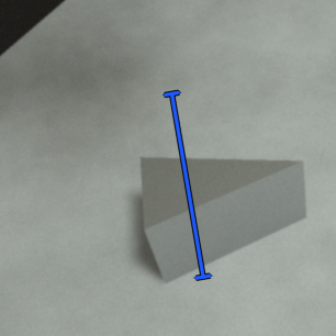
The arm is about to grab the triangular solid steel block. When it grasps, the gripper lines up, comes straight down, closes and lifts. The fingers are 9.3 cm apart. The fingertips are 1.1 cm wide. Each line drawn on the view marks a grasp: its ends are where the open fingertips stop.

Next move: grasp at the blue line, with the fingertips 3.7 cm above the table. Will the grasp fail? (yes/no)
yes
